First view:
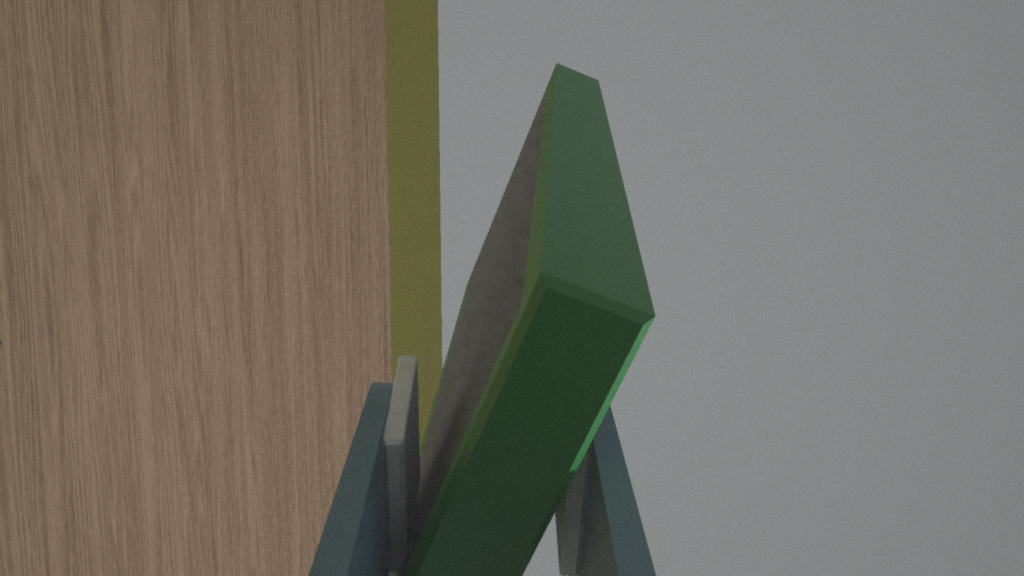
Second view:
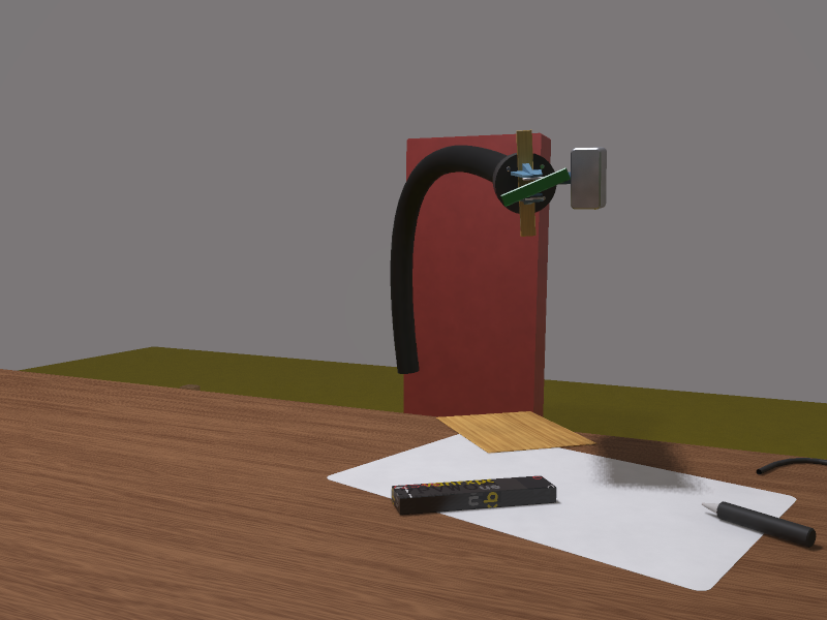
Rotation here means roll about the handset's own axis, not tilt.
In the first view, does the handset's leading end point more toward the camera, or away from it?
Away
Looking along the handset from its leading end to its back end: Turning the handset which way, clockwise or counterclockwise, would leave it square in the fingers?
Clockwise
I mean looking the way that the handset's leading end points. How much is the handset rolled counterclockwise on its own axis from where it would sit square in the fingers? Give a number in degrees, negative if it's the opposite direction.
-20
